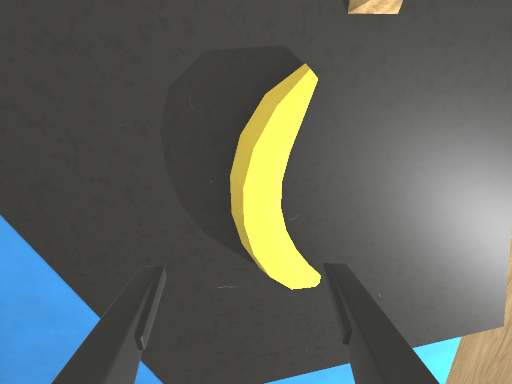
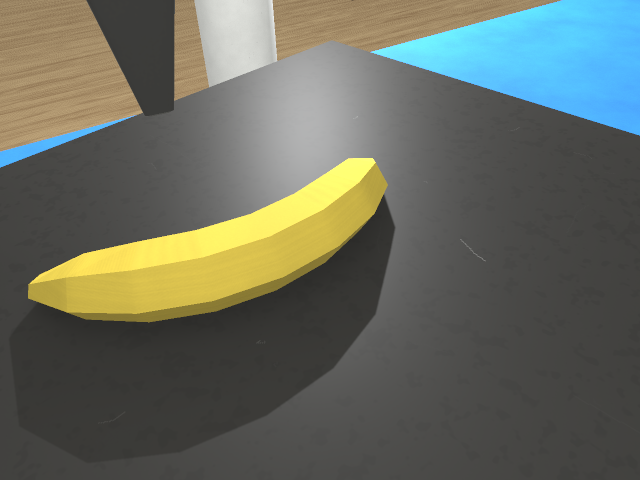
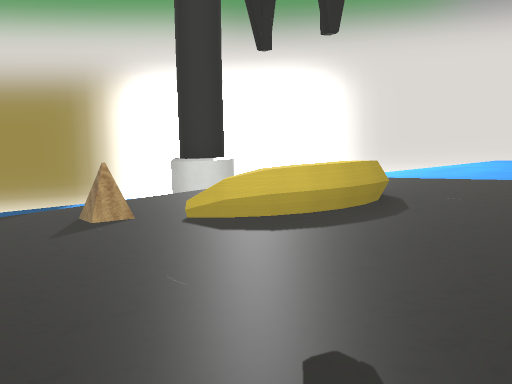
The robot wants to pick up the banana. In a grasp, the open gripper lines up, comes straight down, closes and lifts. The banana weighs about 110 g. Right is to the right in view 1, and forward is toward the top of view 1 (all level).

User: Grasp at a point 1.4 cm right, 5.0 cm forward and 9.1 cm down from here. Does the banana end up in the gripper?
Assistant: No
